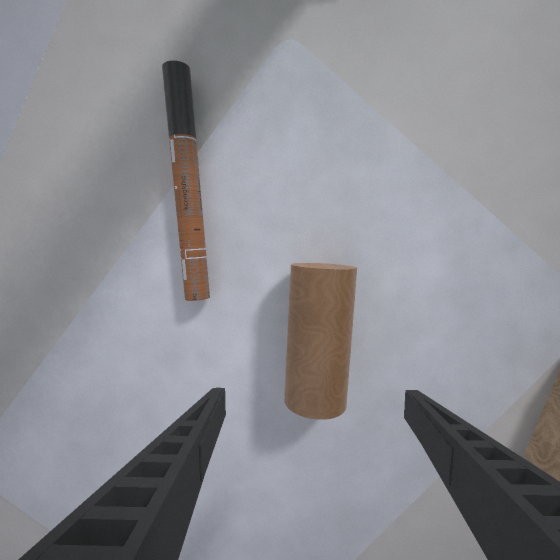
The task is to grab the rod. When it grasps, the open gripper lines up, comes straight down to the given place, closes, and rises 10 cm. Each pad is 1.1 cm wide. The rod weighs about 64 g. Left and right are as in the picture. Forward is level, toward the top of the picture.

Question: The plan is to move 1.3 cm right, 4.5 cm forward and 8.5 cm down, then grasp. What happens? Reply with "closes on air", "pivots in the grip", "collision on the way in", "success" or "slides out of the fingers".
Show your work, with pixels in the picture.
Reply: Open fingertips: [271, 262] and [376, 262]
Their height above the table: 1.4 cm
Way in: clear.
The fingers overlap it by 2.5 cm from their tips.
Width at the pads: 3.9 cm
Once gripped, the pads press on it head-on.
Weight: about 64 g
Center of mass: [319, 335], 4.3 cm horizontally from the middle of where it's gripped
The pads can hold that.
Answer: success

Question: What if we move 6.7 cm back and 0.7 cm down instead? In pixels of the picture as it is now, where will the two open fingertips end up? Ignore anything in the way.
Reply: [233, 541] and [389, 545]

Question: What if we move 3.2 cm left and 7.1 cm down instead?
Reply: [196, 338] and [305, 339]

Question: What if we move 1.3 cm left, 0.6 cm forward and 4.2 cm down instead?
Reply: [216, 346] and [346, 347]

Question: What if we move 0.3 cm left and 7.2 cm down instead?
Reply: [245, 338] and [353, 338]

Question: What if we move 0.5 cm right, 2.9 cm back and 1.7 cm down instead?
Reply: [246, 443] and [397, 446]
